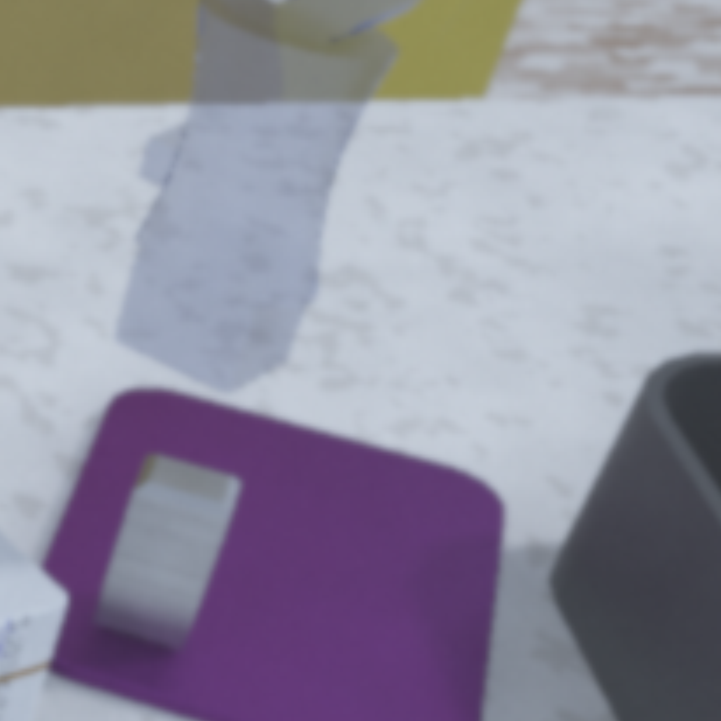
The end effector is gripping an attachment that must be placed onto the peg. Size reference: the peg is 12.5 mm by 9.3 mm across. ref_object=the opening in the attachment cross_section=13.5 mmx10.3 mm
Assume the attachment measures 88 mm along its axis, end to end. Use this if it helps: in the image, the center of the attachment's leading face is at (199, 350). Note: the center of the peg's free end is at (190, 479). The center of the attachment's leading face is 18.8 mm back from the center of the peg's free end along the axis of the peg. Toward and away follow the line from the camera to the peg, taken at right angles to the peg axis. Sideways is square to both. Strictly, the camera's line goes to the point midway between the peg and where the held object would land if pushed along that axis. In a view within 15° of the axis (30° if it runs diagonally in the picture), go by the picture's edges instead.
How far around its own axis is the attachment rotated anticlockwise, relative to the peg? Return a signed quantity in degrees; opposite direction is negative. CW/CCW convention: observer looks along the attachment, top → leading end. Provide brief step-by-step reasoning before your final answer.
Across its leading end, its midline runs from (141, 323) to (259, 379)
Matched to the peg, that would run from (130, 333) to (269, 368)
So it's rolled about 24° clockwise
Answer: -24
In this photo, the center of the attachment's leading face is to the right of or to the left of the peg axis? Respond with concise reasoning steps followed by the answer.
Leading end at (199, 350), peg at (190, 479)
Gap along the axis ≈ 18.8 mm
Pushed straight on, it lands at (160, 470)
Its miss has a component of 31.1 px to the left
Scale that way ≈ 7.86 px/mm
Offset = 31.1 / 7.86 = 4.0 mm
Answer: left
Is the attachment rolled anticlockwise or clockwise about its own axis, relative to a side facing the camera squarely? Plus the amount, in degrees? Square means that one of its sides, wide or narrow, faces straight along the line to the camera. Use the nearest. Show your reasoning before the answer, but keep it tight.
Across its leading end, its midline runs from (141, 323) to (259, 379)
Square to the camera, that would run from (130, 334) to (269, 367)
So it's rolled about 26° clockwise
Answer: 26 degrees clockwise
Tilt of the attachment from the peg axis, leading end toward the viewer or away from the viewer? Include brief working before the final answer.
If it were straight, the attachment would be seen about 60° from end-on
It's seen about 63° from end-on
Its top leans 63 - 60 = 3° away from the viewer, so its leading end points toward the viewer
Answer: toward
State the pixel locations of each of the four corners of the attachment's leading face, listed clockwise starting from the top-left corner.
(109, 339), (172, 307), (289, 362), (227, 396)
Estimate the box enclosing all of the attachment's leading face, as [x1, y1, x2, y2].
[109, 307, 289, 396]
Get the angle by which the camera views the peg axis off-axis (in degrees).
57
